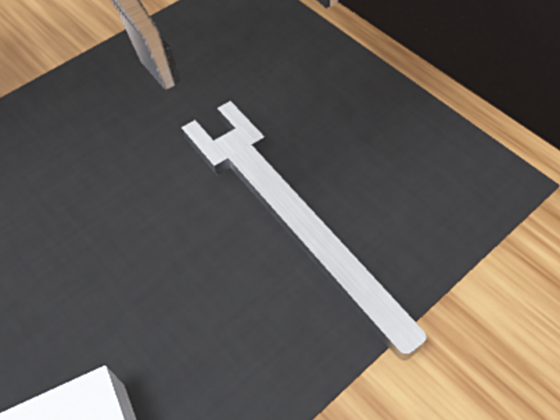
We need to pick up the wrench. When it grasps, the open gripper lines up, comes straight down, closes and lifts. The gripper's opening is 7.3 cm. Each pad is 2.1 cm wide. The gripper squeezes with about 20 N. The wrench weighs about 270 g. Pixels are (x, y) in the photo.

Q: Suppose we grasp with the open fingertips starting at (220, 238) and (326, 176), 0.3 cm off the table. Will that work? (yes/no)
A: yes
